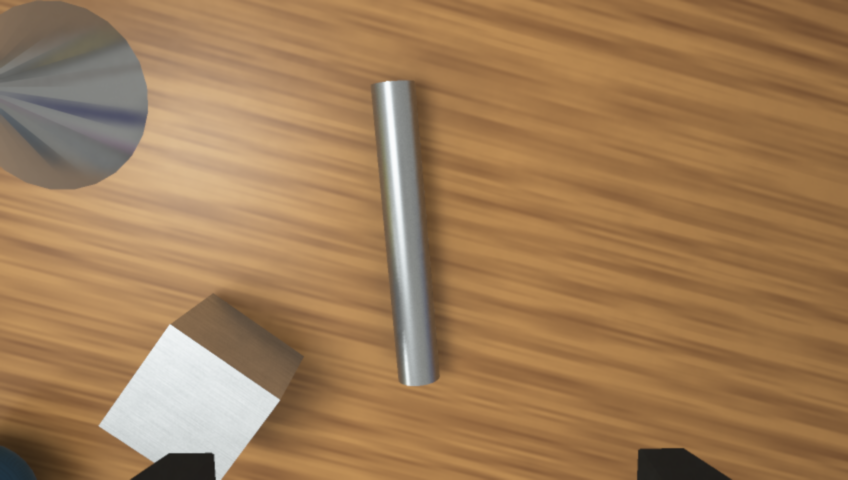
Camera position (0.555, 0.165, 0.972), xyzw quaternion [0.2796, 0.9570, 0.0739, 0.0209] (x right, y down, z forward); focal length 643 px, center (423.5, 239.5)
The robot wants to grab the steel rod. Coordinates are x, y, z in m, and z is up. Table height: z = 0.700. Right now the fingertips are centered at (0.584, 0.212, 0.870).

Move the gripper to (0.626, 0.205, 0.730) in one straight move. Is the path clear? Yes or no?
No
